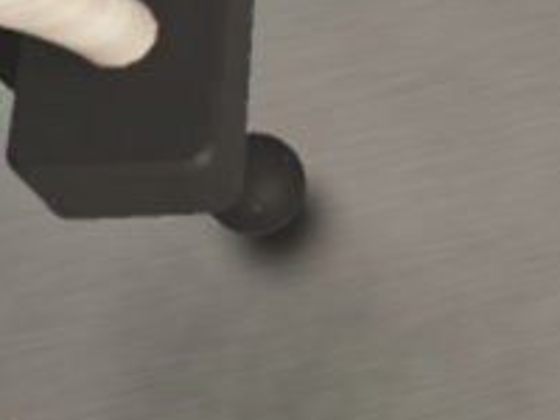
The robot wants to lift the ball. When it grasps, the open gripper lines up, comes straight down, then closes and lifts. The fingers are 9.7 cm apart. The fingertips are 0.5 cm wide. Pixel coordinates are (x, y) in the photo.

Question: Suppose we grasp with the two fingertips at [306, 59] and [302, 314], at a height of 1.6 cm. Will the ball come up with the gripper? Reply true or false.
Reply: false
